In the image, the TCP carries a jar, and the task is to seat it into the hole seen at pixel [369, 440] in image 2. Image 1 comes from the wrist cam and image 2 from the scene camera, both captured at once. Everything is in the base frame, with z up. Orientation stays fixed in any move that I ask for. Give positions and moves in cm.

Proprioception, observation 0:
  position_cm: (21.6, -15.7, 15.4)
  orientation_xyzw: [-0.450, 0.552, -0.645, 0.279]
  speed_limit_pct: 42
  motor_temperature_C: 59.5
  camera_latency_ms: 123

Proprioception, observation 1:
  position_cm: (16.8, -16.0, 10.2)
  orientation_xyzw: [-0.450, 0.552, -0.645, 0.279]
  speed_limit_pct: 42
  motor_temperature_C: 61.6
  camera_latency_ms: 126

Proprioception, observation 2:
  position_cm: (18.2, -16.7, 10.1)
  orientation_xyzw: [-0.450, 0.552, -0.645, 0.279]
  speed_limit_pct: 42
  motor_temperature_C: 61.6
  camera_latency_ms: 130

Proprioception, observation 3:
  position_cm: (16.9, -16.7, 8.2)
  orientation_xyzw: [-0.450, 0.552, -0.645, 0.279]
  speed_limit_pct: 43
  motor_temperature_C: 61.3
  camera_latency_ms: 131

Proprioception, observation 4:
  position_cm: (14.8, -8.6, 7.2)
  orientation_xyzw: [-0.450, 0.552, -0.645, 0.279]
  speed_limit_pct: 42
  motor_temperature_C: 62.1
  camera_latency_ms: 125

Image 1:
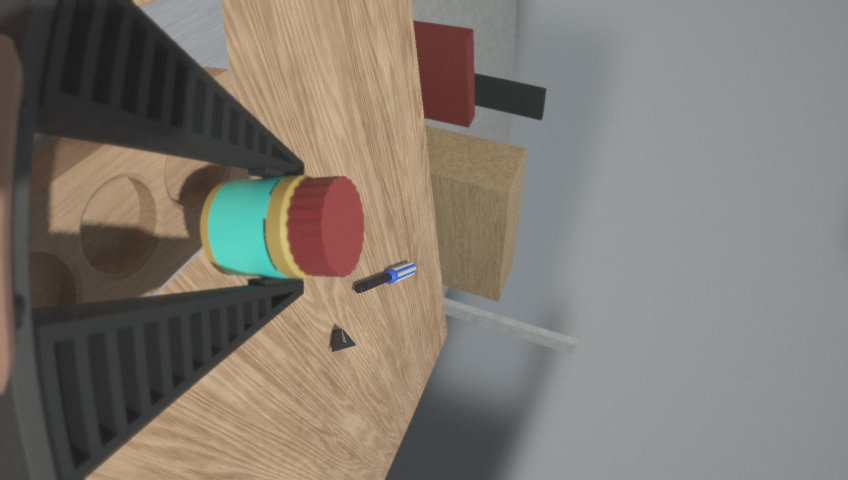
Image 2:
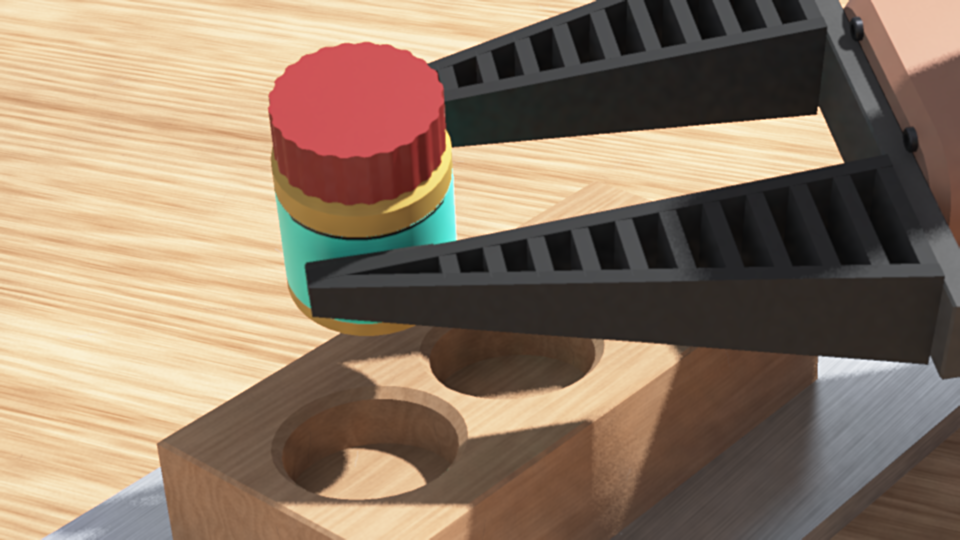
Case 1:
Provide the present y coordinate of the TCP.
-8.6 cm

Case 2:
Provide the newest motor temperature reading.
62.1 C

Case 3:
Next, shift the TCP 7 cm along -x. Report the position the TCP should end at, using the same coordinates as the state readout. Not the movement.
(7.8, -8.6, 7.2)
